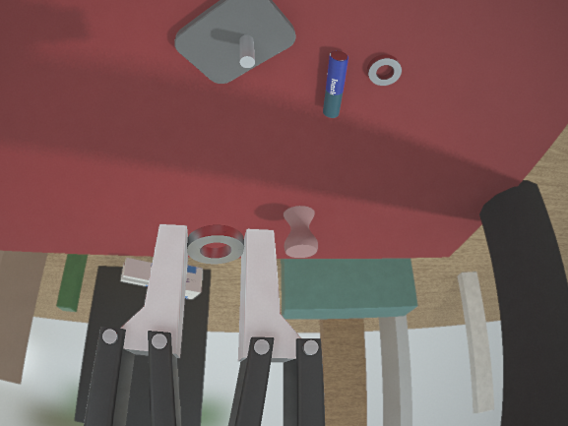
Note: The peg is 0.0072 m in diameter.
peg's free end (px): (247, 62)
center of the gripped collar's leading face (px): (215, 240)
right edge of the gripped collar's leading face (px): (243, 238)
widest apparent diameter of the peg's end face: 15 px
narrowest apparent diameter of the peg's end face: 12 px
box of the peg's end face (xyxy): [239, 56, 254, 68]
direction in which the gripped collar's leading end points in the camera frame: [-0.01, -0.83, 0.55]
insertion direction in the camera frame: [0.07, -0.88, 0.48]
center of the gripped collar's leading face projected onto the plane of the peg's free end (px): (223, 78)
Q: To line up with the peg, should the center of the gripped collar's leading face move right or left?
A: right
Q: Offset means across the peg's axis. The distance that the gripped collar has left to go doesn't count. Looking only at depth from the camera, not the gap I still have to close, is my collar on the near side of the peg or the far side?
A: It's on the far side.
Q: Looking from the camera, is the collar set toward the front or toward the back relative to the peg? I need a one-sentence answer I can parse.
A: It is set toward the back.
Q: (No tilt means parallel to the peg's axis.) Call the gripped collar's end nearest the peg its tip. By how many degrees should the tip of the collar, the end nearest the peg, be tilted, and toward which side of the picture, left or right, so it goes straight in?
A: 4.9° to the right
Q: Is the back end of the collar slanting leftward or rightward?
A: It slants rightward.
